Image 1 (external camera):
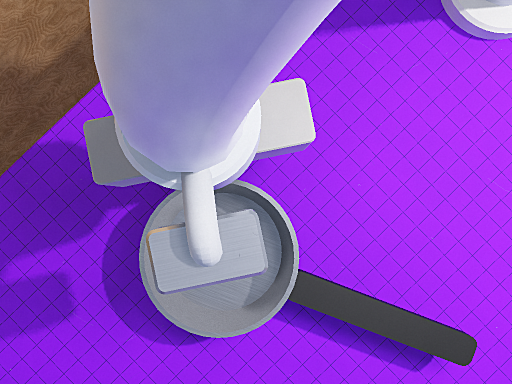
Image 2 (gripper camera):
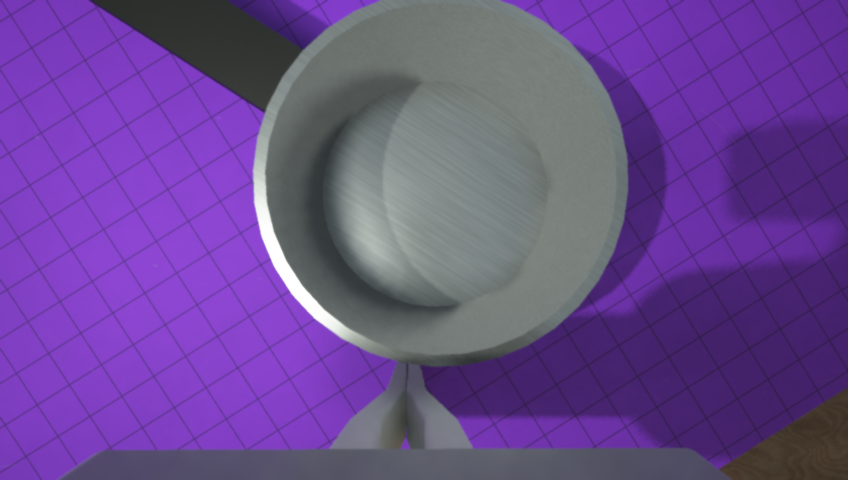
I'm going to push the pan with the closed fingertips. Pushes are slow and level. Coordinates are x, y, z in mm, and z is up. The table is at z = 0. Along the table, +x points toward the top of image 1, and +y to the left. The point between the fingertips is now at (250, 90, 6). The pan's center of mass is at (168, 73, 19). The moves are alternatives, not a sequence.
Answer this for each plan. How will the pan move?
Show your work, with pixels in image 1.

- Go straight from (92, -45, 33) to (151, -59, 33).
Center of mass: (237, 259)
Path: (400, 367) to (419, 285)
Looking along the push, its line passes 132 mm right of the center of mass.
Pushing on the right turns it counterclockwise.
Answer: It slides, and turns counterclockwise by about 20° (seen from above).

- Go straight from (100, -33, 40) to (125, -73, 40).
Center of mass: (237, 259)
Path: (385, 358) to (442, 323)
Looking along the push, its line passes 113 mm right of the center of mass.
Pushing on the right turns it counterclockwise.
Answer: It slides, and turns counterclockwise by about 10° (seen from above).

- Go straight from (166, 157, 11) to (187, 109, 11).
Center of mass: (237, 259)
Path: (128, 261) to (191, 234)
Looking along the push, its line passes 31 mm left of the center of mass.
Pushing on the left turns it clockwise.
Answer: It slides, and turns clockwise by about 15° (seen from above).
